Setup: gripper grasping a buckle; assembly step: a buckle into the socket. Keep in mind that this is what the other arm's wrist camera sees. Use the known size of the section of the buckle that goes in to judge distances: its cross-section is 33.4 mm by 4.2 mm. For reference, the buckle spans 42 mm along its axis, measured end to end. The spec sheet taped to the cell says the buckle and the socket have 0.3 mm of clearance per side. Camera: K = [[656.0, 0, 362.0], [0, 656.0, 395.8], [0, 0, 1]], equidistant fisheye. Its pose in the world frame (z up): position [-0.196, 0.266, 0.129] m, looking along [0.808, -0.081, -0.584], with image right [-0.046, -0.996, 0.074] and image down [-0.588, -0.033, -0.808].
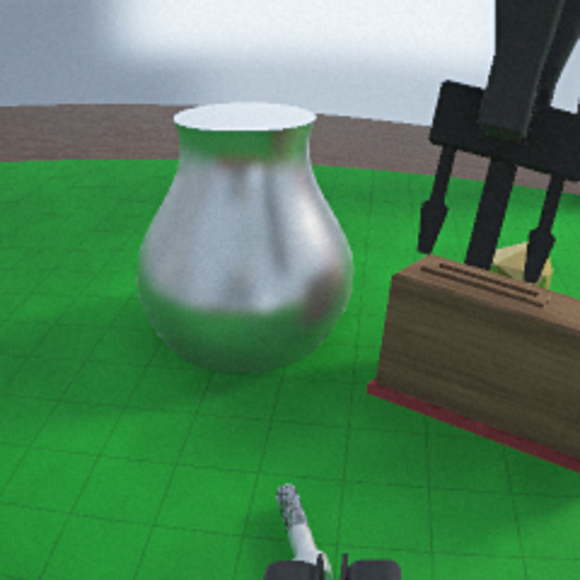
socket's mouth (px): (487, 279)
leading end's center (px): (476, 266)
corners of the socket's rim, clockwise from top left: (435, 266), (440, 263), (539, 293), (535, 297)
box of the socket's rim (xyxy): [435, 263, 539, 297]
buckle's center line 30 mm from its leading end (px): (507, 147)
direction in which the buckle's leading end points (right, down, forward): [-0.22, 0.91, 0.36]
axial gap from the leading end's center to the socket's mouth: 17.7 mm
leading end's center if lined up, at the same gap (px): (498, 226)
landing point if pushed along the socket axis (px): (463, 332)

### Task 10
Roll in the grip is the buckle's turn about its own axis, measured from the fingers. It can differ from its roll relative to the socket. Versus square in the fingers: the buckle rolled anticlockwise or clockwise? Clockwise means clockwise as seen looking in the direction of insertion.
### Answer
anticlockwise

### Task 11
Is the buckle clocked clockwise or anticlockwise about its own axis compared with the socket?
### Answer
anticlockwise

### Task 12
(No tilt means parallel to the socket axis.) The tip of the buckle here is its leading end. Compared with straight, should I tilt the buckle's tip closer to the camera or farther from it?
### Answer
Farther from the camera.

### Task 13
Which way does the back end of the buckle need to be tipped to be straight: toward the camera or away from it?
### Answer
The back end needs to be tipped toward the camera.

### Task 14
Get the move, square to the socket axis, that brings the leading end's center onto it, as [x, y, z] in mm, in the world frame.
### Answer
[42.4, -16.1, -4.6]

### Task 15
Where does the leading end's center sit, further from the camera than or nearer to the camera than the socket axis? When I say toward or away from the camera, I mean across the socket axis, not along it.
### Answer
nearer

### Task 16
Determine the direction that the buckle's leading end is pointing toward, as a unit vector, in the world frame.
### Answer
[-0.23, 0.16, -0.96]

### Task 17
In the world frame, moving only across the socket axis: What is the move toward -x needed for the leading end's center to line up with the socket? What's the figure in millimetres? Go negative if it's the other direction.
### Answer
-42.4

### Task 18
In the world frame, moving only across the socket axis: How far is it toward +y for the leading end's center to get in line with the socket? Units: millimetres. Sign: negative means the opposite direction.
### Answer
-16.1

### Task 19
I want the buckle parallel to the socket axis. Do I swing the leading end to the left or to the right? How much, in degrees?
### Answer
right, 3 degrees

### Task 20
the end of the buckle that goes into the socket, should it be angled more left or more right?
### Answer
right
